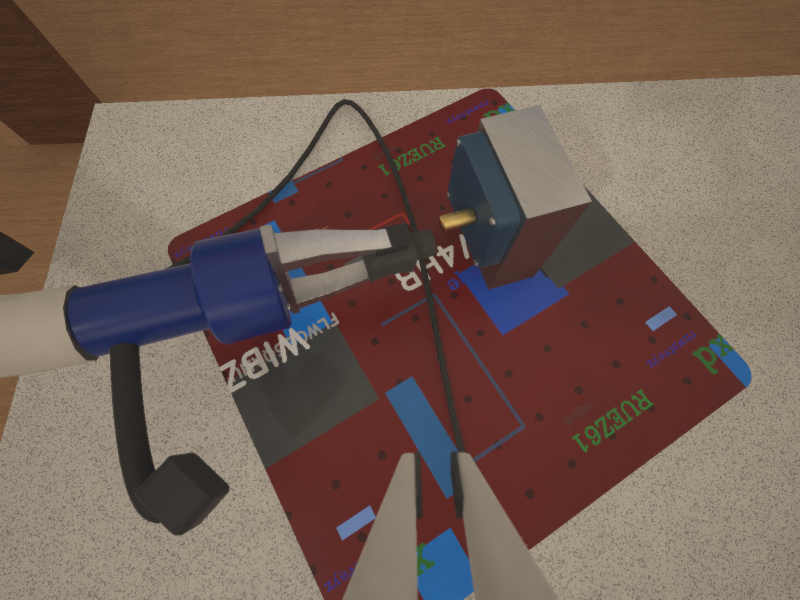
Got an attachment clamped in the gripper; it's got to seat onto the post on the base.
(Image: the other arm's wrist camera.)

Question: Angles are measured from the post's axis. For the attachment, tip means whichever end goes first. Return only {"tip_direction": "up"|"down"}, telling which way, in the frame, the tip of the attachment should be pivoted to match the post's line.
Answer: {"tip_direction": "up"}
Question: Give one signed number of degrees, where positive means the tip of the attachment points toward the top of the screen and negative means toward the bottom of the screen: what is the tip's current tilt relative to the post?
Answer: -2
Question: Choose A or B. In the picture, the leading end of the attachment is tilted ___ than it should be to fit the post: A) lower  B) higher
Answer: A
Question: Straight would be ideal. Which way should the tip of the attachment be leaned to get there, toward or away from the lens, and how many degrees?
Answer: Toward the lens, 6°
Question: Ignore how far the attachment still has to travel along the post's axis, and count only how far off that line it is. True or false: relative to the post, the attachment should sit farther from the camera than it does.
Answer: False
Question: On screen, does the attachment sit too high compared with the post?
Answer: No
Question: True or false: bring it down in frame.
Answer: False
